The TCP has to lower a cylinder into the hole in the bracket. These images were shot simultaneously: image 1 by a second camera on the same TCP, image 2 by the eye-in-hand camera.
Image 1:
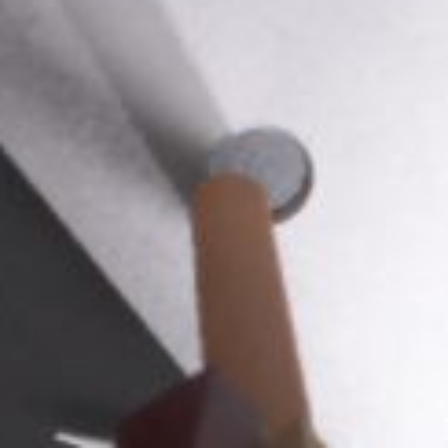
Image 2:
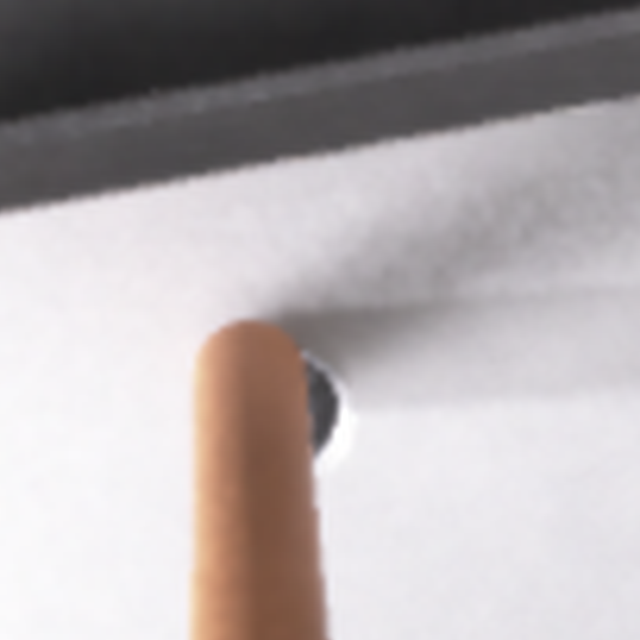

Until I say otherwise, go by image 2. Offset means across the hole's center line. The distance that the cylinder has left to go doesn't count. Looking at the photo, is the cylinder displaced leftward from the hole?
Yes

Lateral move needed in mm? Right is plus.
2.0 mm

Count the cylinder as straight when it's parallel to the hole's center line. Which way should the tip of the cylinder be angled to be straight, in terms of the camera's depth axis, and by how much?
Away from the camera, 2°

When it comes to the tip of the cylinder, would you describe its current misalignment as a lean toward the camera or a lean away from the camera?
Toward

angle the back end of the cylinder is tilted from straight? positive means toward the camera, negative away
-2°

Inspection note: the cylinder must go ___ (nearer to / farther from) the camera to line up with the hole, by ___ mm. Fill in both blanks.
Farther from, 4.8 mm

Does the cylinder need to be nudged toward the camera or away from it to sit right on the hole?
Away from it

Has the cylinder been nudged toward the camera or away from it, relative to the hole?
Toward it
